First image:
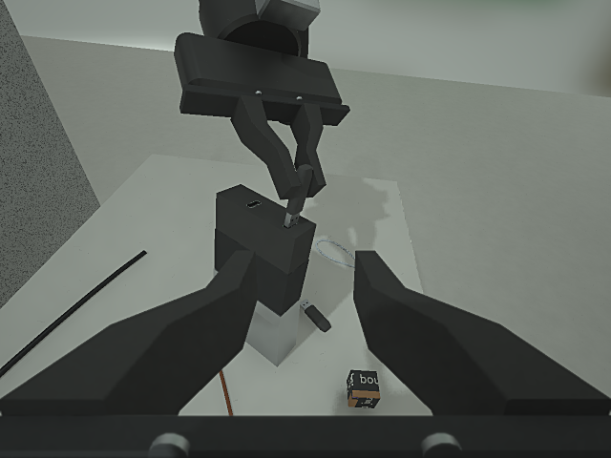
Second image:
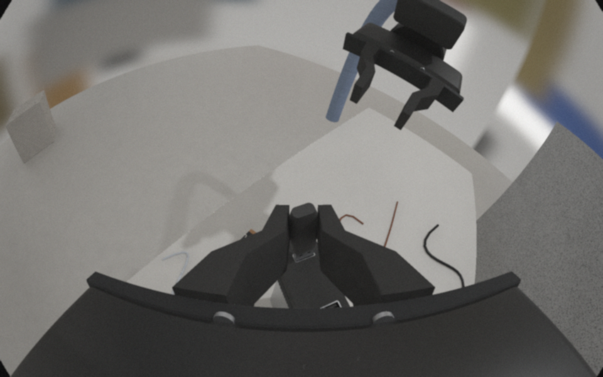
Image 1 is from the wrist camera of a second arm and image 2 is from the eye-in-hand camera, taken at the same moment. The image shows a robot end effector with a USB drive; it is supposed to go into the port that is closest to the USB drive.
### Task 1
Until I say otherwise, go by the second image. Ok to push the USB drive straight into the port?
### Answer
Not yet. Tilt the USB drive's back end 4° right, pivoting on its leading end. Then slide it straight in.
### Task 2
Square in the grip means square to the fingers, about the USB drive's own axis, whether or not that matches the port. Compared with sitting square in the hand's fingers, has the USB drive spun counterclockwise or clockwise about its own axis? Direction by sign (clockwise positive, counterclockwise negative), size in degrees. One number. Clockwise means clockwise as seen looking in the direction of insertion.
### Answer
-23
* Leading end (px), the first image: x=290, y=223
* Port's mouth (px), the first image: x=290, y=224
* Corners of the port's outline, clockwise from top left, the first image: x=282, y=225, x=292, y=220, x=297, y=222, x=287, y=228
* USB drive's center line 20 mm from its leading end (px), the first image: x=296, y=201
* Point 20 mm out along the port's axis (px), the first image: x=294, y=201
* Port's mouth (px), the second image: x=303, y=255
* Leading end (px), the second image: x=303, y=254
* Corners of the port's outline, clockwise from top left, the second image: x=293, y=255, x=311, y=248, x=314, y=254, x=296, y=261
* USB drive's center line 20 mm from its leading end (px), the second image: x=303, y=239
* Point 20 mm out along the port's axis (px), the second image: x=305, y=241
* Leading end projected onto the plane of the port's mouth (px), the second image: x=303, y=254
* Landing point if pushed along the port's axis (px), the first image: x=290, y=224
